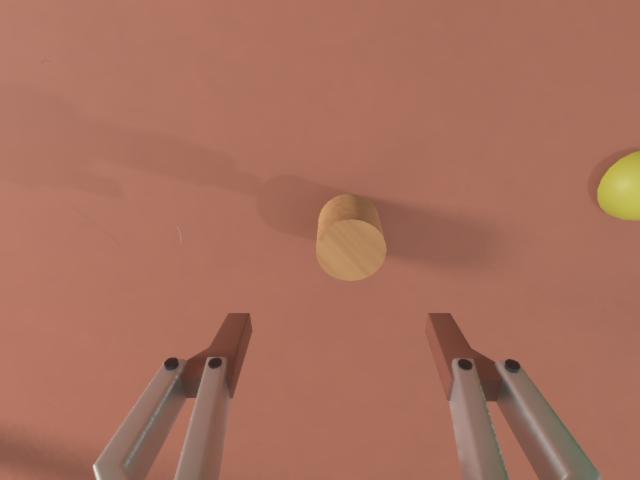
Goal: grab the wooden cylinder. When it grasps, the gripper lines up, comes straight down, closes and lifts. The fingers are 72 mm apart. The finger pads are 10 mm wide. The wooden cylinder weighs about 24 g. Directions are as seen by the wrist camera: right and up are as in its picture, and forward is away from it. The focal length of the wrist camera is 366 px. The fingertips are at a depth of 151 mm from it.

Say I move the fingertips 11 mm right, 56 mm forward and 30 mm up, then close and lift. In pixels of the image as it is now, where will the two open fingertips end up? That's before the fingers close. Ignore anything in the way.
(289, 247) and (416, 246)

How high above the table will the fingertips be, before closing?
23 mm

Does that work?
Yes.
